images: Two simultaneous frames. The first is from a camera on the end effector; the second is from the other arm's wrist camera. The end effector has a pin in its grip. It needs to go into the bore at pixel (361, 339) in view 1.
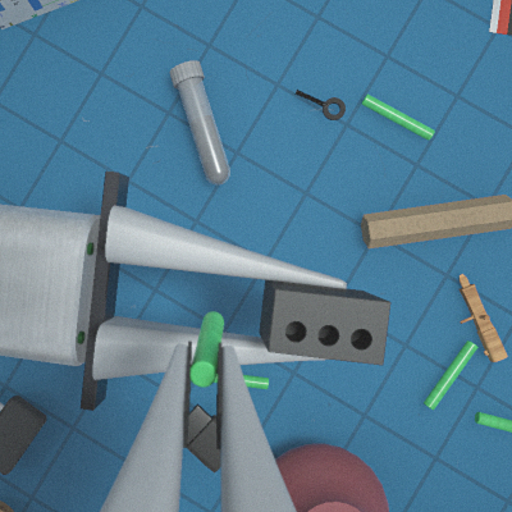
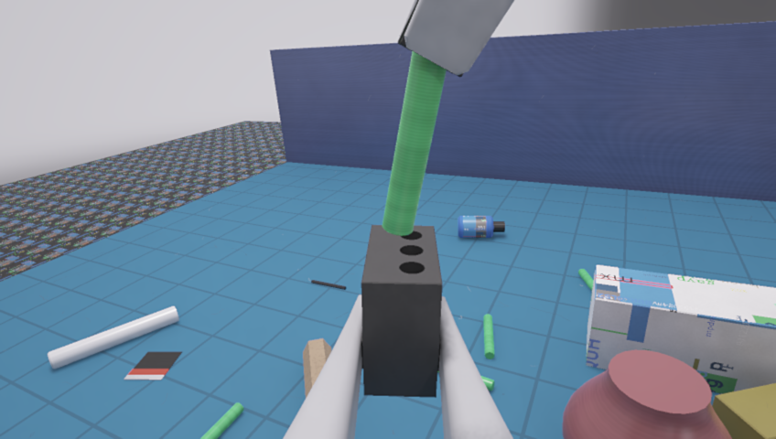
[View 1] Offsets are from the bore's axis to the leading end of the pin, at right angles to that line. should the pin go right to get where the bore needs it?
yes
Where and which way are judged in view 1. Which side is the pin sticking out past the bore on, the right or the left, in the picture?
left
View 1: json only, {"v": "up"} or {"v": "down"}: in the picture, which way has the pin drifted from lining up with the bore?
{"v": "up"}
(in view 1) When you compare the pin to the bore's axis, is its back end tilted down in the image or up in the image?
down
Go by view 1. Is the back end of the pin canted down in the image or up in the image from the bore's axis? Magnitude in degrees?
down, 9°
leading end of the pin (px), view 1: x=213, y=321
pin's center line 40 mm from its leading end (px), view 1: x=203, y=370
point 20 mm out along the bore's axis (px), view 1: x=376, y=350
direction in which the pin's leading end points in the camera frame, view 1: [0.11, -0.18, 0.98]
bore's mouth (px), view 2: x=411, y=235
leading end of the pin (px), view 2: x=397, y=229
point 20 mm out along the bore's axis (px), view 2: x=412, y=178
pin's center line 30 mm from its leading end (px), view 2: x=425, y=82
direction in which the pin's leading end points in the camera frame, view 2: [-0.16, 0.89, 0.43]
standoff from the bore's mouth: 25.3 mm
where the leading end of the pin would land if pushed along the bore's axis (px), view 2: x=396, y=329
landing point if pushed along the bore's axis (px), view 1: x=212, y=310
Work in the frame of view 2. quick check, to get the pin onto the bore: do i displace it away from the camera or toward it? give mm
away from the camera, 52.3 mm
